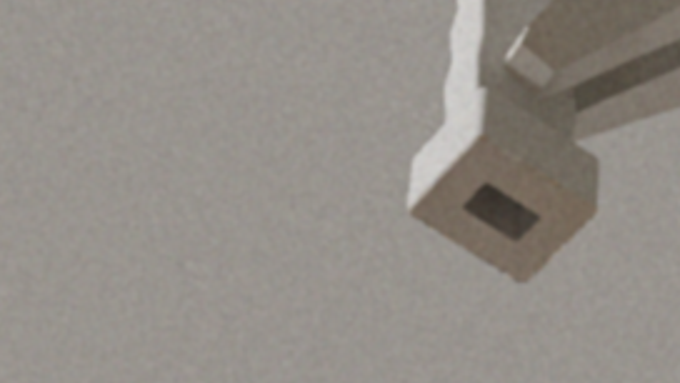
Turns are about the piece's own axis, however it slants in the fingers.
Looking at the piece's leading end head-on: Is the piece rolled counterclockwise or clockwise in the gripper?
clockwise

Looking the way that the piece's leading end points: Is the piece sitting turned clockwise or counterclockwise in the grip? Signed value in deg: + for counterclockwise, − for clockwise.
7.2
